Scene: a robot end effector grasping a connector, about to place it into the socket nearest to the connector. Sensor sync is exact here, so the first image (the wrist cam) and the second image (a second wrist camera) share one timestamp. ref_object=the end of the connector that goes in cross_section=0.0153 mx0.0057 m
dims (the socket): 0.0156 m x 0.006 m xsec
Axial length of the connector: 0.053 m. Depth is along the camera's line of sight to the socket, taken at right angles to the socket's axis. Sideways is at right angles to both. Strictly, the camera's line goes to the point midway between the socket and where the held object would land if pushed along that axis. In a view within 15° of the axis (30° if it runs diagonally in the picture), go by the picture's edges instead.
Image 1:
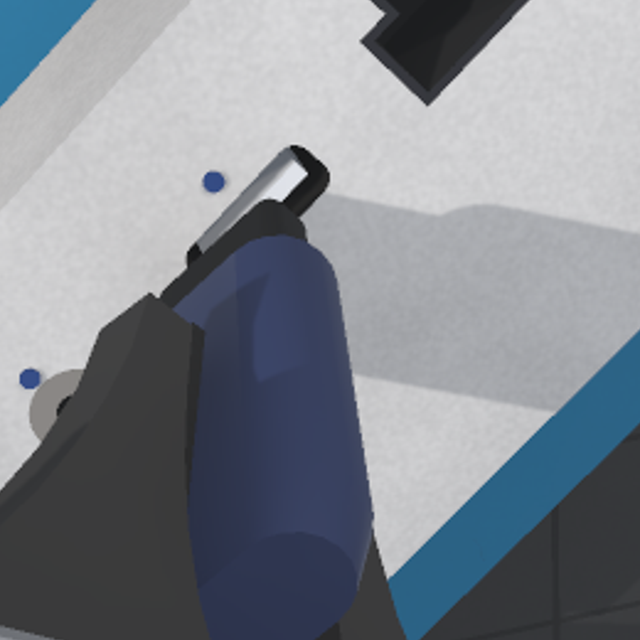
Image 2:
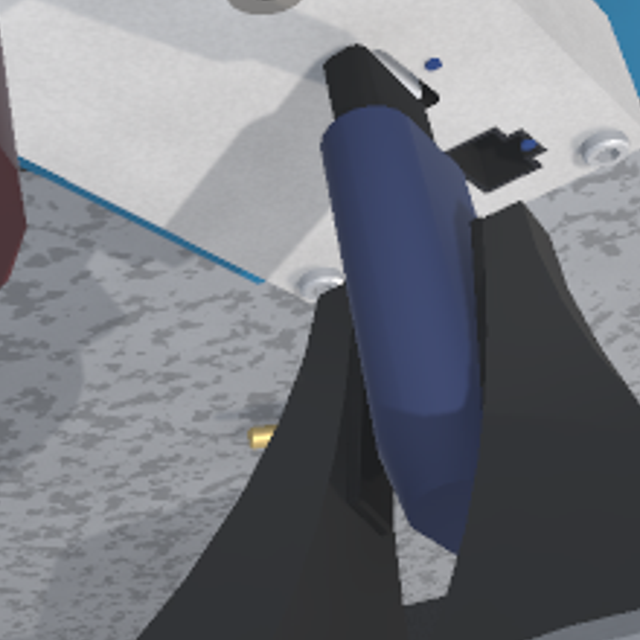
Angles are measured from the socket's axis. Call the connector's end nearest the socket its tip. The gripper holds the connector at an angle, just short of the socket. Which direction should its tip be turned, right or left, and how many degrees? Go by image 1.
Left, 11 degrees
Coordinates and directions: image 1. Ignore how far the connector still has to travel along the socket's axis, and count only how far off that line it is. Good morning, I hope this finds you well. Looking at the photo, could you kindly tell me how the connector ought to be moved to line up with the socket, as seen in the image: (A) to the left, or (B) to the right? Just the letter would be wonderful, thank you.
B
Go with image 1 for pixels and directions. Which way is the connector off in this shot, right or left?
It's off to the left.
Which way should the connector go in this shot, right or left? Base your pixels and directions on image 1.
It should go right.
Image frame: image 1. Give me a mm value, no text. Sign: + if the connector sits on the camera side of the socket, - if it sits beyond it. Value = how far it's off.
-1.6
